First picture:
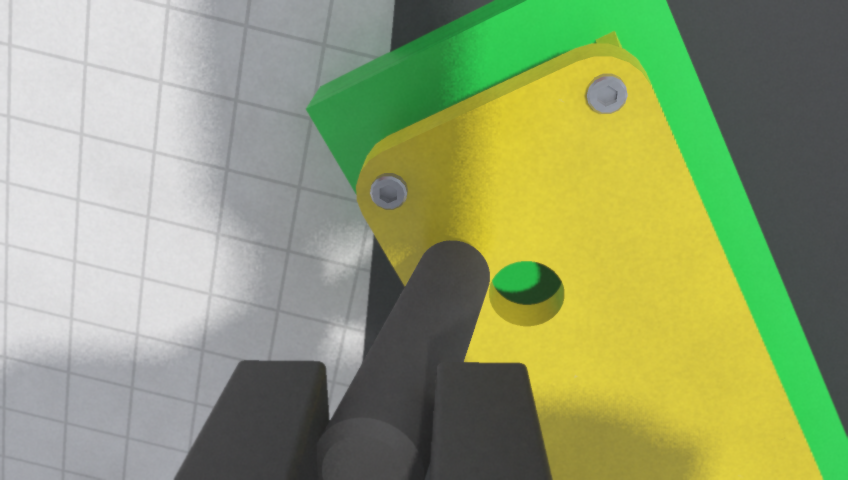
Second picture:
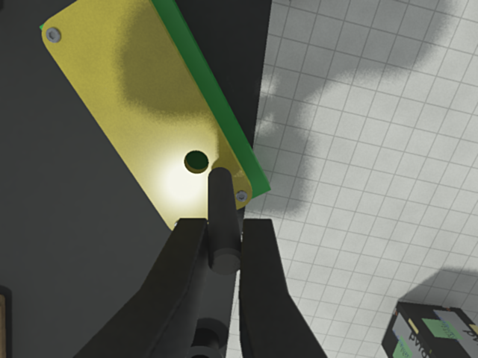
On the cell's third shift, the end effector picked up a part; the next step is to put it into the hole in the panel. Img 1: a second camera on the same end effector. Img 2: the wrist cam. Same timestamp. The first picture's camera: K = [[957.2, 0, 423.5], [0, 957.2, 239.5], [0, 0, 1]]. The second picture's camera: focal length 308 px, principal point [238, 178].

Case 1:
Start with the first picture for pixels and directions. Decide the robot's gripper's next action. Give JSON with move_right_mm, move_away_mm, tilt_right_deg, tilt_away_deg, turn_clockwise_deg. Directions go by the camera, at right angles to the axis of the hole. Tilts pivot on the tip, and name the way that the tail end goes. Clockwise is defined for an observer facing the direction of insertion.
{"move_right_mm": 10.6, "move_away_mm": 4.9, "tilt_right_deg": 5, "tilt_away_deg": 8, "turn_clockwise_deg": 0}
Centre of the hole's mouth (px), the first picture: [526, 294]
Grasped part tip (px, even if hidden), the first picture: [454, 272]
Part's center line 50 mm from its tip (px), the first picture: [373, 455]
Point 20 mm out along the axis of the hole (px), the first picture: [525, 371]
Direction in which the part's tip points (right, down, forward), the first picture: [0.18, -0.31, 0.93]
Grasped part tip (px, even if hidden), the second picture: [219, 176]
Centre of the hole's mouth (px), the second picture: [196, 162]
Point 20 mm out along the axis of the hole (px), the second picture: [190, 177]
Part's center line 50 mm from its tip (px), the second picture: [225, 256]
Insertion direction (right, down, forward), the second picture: [-0.01, -0.35, 0.94]
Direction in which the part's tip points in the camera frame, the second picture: [-0.09, -0.48, 0.87]
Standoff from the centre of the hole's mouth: 3.9 mm
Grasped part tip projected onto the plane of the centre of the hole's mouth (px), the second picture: [220, 173]
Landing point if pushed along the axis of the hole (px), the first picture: [456, 259]
